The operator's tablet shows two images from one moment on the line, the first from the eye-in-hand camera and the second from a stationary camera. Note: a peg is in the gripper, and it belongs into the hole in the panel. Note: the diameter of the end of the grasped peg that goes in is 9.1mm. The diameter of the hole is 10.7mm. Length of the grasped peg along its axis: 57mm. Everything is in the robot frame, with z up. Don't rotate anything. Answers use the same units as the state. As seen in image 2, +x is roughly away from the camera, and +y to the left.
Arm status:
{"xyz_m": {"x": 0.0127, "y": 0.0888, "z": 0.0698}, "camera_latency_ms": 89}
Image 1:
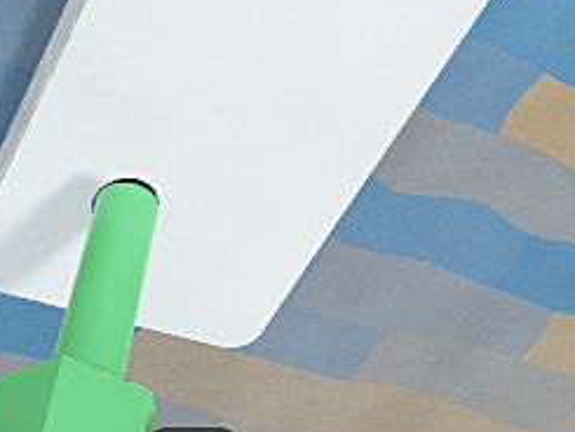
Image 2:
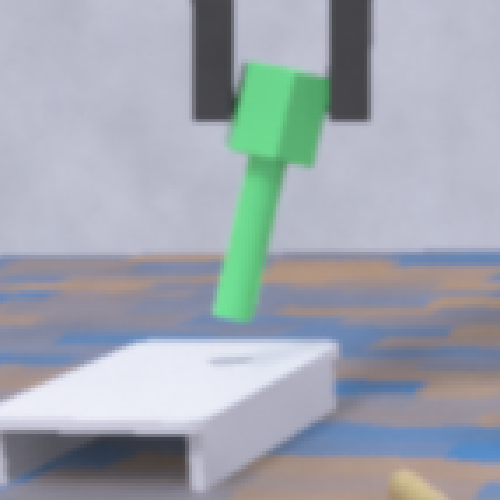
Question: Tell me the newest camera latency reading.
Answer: 89 ms
